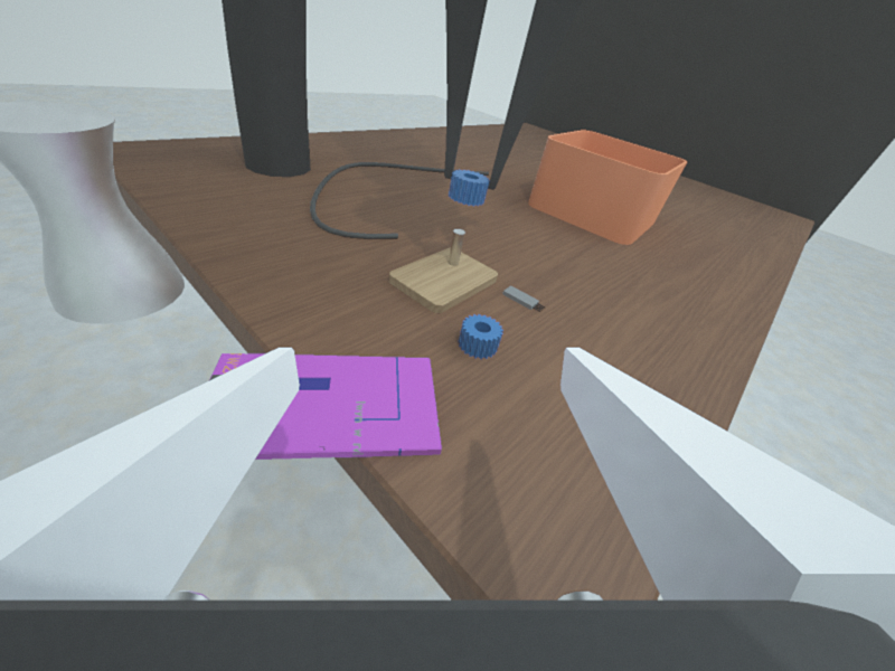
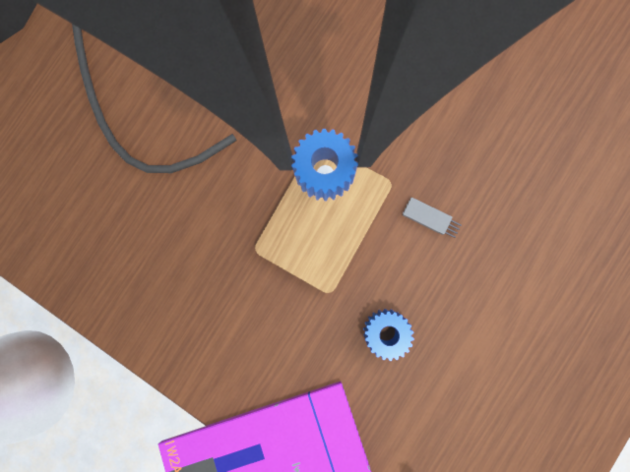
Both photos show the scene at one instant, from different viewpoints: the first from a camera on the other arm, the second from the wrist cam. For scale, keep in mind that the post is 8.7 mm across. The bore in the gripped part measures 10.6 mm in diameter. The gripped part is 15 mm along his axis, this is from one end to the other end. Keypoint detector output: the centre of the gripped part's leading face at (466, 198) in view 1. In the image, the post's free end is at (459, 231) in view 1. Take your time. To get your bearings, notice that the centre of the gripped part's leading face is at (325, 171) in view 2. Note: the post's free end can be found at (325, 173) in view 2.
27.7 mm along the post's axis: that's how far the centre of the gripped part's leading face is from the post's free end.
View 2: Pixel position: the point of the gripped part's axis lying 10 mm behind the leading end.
(324, 164)

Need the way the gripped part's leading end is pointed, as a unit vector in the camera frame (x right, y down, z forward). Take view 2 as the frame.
[0.04, 0.11, 0.99]

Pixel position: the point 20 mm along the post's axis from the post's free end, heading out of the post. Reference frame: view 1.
(464, 205)

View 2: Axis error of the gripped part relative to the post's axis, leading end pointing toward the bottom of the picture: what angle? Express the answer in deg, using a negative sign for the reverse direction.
+1

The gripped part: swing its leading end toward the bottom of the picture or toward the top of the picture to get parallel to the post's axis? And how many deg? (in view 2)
up, 1°

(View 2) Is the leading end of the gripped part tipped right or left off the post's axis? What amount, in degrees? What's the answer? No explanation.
left, 2°

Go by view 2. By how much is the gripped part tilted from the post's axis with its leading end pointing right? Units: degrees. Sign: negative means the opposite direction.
-2

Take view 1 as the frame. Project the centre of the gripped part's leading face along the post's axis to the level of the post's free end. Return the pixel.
(459, 235)

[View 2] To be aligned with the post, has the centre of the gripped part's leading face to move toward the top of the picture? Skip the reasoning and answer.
yes

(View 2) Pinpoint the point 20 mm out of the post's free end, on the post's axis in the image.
(323, 162)

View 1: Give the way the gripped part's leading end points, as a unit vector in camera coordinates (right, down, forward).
[-0.19, 0.76, 0.63]

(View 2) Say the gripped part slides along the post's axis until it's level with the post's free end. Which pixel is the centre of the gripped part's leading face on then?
(327, 186)

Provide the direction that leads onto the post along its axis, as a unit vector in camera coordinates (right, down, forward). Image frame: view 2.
[0.07, 0.09, 0.99]

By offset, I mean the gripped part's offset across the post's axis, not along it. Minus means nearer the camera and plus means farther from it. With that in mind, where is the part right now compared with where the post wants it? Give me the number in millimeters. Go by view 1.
-6.7 mm

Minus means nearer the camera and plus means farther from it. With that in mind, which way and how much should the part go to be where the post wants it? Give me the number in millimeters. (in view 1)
+6.7 mm
